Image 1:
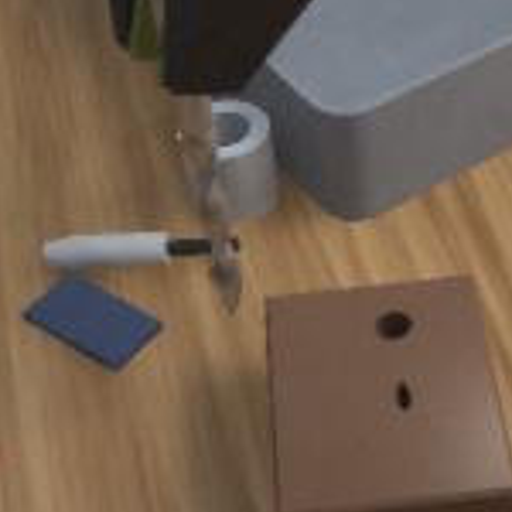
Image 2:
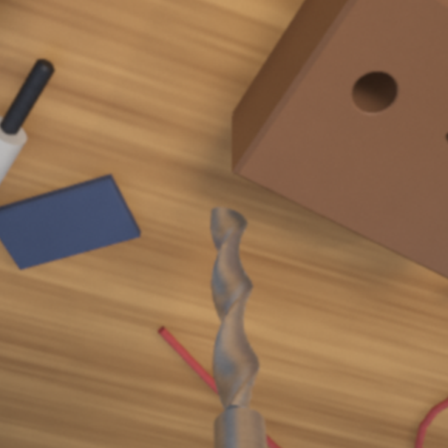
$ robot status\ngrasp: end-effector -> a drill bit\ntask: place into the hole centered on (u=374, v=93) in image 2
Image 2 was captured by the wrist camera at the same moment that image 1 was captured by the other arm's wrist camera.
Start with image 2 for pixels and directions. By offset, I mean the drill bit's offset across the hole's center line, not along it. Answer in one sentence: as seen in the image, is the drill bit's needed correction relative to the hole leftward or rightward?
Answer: Its needed correction is rightward.
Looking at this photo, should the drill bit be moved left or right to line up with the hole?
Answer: It should be moved right.
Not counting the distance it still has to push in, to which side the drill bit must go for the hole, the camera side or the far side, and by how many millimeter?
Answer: To the camera side, 20.0 mm.
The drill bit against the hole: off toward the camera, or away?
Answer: away
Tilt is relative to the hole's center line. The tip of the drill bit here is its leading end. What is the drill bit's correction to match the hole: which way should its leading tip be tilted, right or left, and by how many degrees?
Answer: Right, 2 degrees
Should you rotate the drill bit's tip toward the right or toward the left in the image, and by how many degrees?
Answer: Toward the right, 2°
